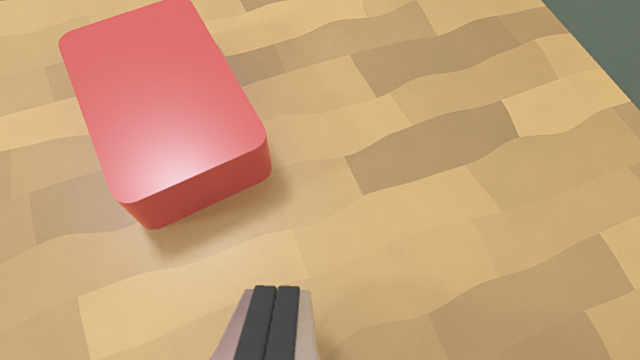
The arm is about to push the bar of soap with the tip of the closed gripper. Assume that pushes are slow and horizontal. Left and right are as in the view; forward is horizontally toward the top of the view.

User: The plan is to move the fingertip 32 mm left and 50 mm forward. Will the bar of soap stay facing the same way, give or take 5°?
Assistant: Yes
